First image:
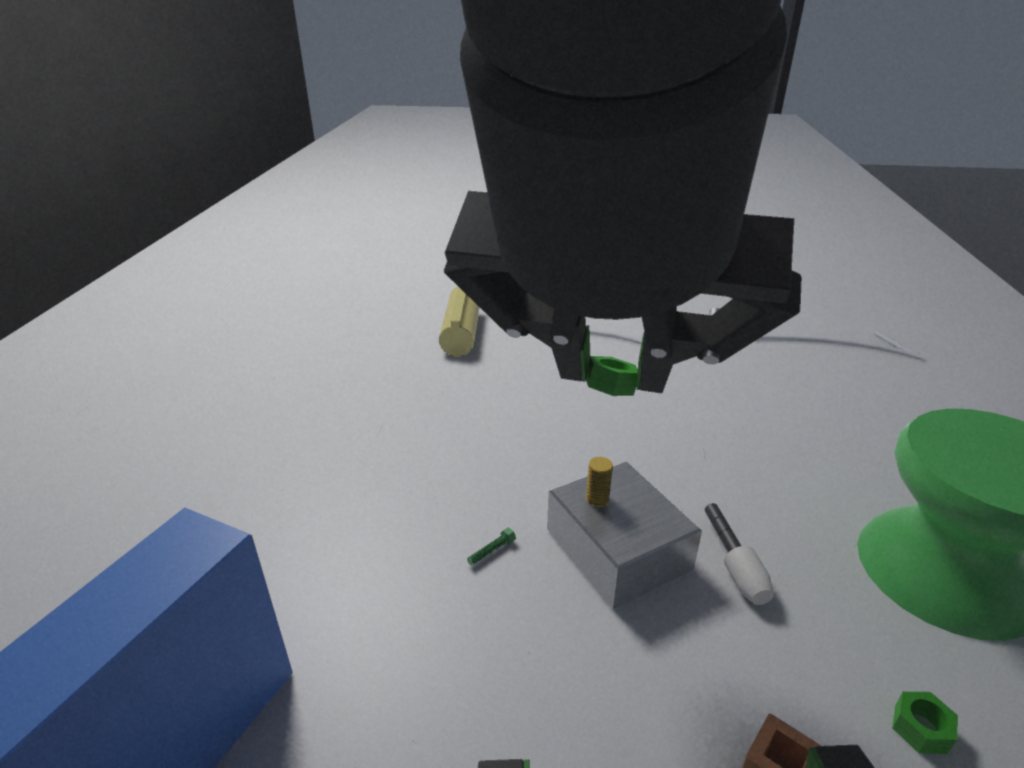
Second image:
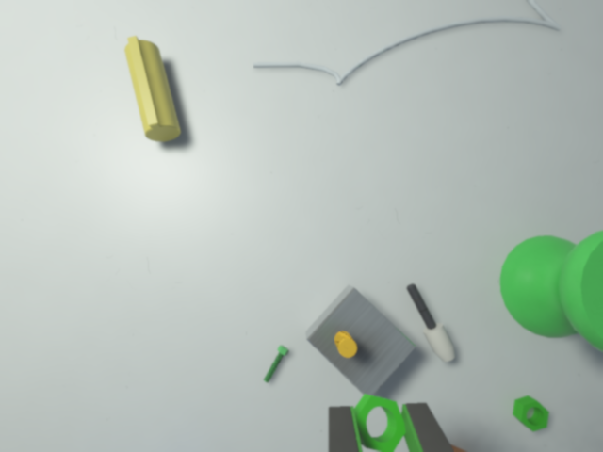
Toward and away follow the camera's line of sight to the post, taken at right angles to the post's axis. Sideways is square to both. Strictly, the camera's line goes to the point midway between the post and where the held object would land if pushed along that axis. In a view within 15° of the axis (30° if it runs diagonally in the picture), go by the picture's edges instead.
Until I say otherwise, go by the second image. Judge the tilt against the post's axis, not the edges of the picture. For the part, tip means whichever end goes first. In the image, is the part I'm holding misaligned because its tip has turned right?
No
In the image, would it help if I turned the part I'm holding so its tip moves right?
Yes
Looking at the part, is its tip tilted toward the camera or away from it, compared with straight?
away
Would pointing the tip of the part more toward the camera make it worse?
No
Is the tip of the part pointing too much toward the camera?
No
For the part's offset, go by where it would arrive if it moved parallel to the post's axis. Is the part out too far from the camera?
Yes
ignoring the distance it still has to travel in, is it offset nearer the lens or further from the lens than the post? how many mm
further from the lens, 13.6 mm
